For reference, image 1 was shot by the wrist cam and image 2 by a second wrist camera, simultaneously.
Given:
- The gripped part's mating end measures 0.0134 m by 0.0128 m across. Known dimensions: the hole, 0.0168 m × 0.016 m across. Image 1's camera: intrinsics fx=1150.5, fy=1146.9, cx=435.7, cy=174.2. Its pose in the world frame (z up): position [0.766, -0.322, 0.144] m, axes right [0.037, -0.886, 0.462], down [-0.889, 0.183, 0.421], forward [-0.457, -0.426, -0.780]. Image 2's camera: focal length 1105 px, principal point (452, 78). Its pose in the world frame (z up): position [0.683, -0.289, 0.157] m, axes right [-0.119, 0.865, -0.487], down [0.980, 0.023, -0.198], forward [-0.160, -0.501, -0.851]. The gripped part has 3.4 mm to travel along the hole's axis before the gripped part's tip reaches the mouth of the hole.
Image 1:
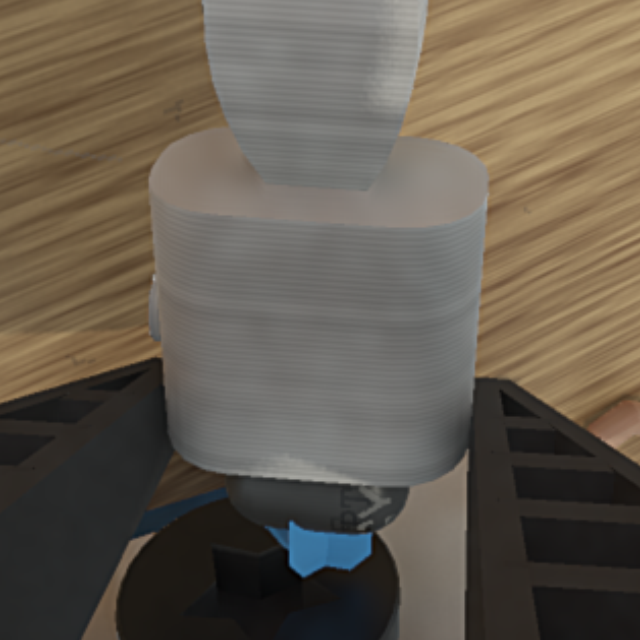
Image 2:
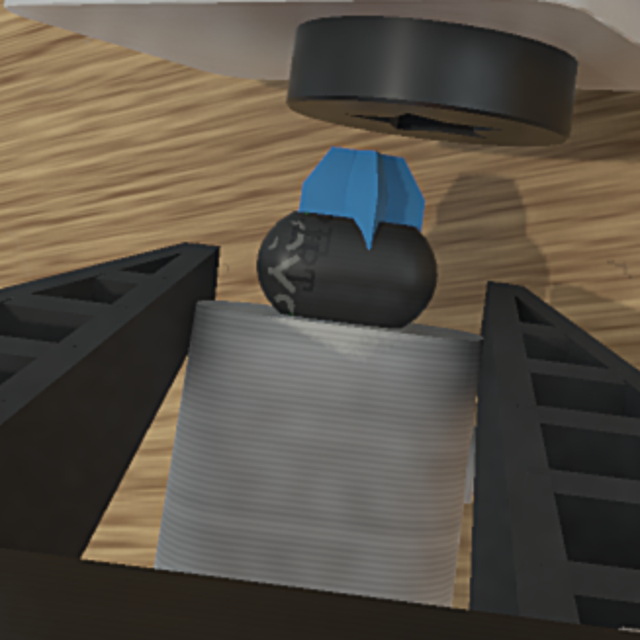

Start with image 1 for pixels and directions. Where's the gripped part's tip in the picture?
(321, 549)
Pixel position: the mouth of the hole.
(260, 587)
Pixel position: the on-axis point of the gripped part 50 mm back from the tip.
(321, 128)
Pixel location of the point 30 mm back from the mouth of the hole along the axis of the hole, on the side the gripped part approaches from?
(249, 359)
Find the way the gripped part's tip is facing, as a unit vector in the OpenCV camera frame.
[-0.04, 0.89, 0.46]
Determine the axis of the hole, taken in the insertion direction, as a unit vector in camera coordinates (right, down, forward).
[-0.04, 0.89, 0.46]
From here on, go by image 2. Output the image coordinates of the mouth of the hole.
(427, 125)
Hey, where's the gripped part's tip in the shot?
(365, 152)
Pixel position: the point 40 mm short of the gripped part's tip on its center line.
(310, 542)
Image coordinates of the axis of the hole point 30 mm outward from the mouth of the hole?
(391, 417)
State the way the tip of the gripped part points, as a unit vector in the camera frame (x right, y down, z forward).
[0.13, -0.98, 0.16]
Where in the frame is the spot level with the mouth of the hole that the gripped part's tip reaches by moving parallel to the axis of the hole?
(369, 121)
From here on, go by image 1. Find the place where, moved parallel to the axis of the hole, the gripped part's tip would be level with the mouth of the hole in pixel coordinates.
(322, 572)
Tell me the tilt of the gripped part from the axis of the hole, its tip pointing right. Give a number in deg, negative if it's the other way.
0
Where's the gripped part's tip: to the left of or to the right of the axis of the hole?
right
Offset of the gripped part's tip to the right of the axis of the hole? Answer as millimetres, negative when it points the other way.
6.7
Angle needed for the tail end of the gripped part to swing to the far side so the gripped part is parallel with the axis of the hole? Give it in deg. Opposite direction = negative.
0
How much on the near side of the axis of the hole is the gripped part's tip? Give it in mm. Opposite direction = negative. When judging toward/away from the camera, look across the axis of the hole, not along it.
-1.4
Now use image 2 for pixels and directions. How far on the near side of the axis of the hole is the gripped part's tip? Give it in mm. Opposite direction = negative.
-2.8
